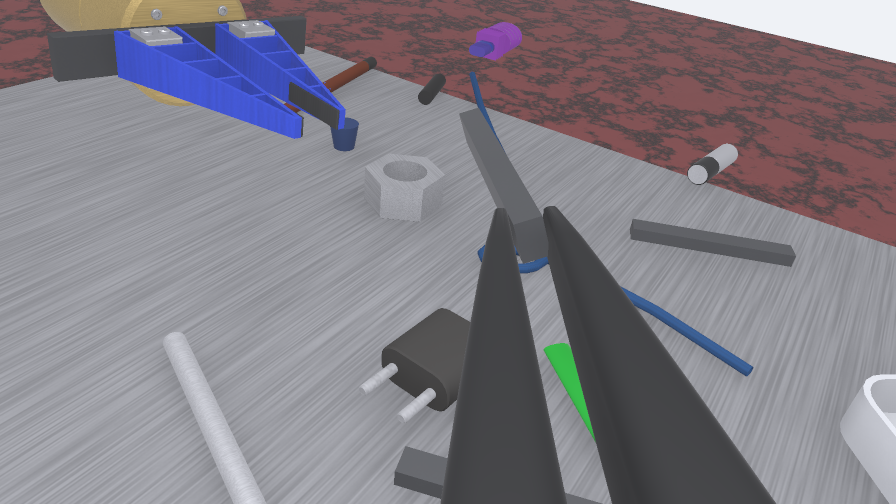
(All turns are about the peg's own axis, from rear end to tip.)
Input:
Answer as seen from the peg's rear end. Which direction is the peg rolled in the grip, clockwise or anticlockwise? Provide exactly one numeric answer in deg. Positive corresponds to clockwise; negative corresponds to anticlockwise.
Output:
-13

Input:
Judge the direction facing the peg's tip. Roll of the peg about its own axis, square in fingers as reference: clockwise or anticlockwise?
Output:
Clockwise

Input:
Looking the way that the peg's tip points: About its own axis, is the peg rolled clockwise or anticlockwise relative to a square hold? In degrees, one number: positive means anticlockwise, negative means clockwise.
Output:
13
